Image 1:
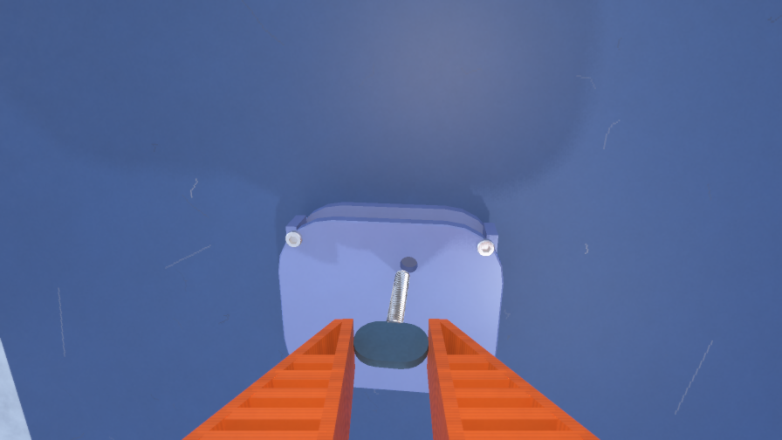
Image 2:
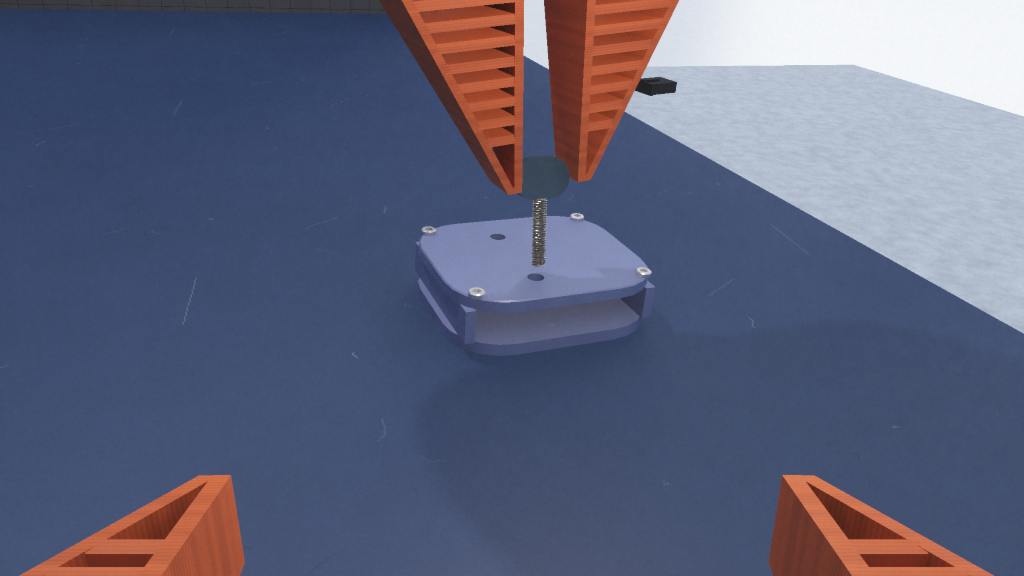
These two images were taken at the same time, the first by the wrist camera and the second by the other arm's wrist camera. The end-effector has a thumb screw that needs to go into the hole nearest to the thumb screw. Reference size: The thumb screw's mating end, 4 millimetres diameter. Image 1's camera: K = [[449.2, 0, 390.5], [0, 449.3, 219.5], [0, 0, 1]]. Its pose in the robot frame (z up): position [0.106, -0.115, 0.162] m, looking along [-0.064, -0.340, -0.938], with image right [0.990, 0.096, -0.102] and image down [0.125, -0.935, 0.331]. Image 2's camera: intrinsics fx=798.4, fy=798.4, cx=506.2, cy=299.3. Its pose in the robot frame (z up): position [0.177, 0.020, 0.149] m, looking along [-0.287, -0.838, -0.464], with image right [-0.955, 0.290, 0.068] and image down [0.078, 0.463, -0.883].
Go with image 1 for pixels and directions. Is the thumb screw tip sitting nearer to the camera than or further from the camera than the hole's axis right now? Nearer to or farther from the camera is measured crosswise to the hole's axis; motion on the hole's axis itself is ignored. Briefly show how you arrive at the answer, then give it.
Image 1: leading end at (402, 275), hole at (408, 264)
Image 2: leading end at (538, 265), hole at (535, 277)
Let g be the gap along the axis, d the offset away from image 1's camera, and s the offset to the right in image 1
s ≈ -1.1 mm
In image 1 it looks 3.1 mm out along the axis: 0.43 g + 0.9 d + 0.01 s = 3.1
In image 2 it looks 3.4 mm out along the axis: 0.9 g + 0.41 d - 0.14 s = 3.4
Solving: g = 2.6 mm, d = 2.2 mm
Answer: Further

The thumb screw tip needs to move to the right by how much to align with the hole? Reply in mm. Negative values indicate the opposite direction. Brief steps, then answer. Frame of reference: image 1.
Leading end at (402, 275), hole at (408, 264)
Gap along the axis ≈ 2.6 mm
Pushed straight in, it lands at (403, 271)
Its miss has a component of 4.3 px to the left
Scale that way ≈ 3.74 px/mm
Offset = 4.3 / 3.74 = 1.1 mm
Answer: 1.1

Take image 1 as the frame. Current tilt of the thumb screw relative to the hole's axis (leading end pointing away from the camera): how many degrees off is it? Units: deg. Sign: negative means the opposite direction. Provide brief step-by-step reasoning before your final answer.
Leading end at (402, 275)
20 mm back along its center line: (393, 330)
If it were straight, that would be at (395, 316)
The difference has a component of 15.5 px further from the camera
At about 3.86 px/mm, that's 15.5 / 3.86 = 4.0 mm
Its rear end leans asin(4.0 / 20) = 12° that way, so its leading end points nearer to the camera
Answer: -12
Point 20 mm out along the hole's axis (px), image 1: (403, 302)
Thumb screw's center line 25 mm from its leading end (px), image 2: (540, 174)
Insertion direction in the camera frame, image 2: [-0.07, 0.88, 0.46]
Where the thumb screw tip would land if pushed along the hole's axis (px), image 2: (537, 273)
